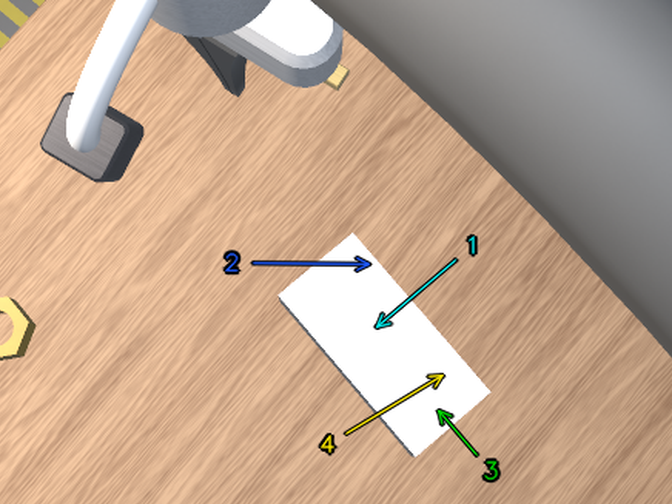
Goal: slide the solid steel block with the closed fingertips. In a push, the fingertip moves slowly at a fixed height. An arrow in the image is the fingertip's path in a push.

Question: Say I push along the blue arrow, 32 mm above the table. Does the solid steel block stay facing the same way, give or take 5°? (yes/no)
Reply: no

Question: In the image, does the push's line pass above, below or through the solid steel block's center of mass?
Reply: Above it

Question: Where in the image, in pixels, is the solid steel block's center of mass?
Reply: (382, 345)

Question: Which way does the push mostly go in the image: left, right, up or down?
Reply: right
